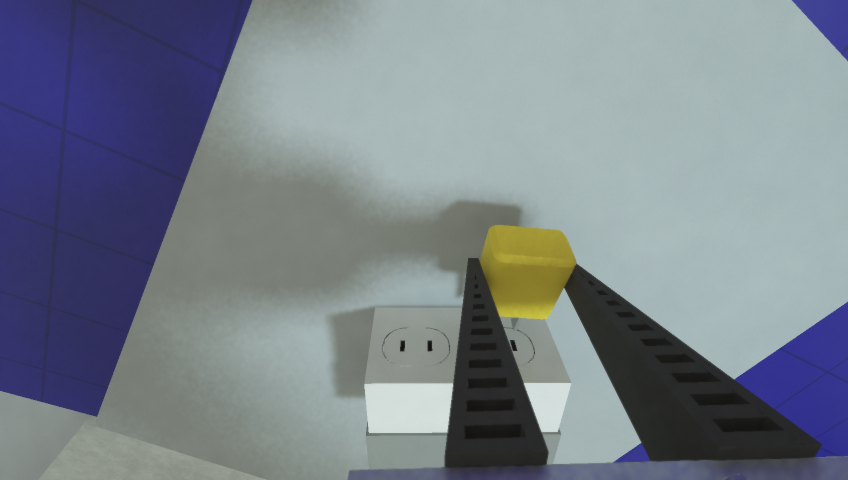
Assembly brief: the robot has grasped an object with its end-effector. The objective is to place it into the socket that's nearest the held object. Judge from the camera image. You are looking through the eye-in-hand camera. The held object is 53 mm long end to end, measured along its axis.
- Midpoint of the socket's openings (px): [500, 345]
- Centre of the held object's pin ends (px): [500, 324]
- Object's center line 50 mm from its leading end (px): [530, 246]
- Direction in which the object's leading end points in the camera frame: [-0.11, 0.74, 0.66]
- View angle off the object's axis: 40 degrees
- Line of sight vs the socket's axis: 46 degrees
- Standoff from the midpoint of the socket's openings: 8.5 mm
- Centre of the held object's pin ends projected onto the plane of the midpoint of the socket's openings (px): [498, 338]
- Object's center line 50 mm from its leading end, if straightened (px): [513, 230]
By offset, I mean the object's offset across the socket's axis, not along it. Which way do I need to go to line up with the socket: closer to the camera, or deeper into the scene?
Closer to the camera.
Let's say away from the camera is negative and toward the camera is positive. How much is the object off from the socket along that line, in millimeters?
-4.6 mm
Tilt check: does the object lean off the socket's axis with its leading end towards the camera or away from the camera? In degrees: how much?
Away, 10 degrees
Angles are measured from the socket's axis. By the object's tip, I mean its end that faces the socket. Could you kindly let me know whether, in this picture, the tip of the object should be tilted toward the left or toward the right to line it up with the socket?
The tip should be tilted toward the right.
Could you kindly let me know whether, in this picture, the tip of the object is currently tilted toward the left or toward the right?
The tip is tilted toward the left.
